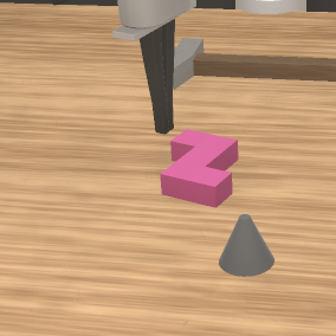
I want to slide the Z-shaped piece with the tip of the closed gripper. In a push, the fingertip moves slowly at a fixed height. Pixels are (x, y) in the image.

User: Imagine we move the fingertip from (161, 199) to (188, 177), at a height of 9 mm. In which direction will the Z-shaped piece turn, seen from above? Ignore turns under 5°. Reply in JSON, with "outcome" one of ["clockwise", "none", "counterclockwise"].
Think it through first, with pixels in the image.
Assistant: In the image, it goes mostly right.
The center of mass is at (200, 166).
The push's line passes through the center of mass.
Pushing right, through the center of mass, slides it with almost no turn.
Answer: {"outcome": "none"}
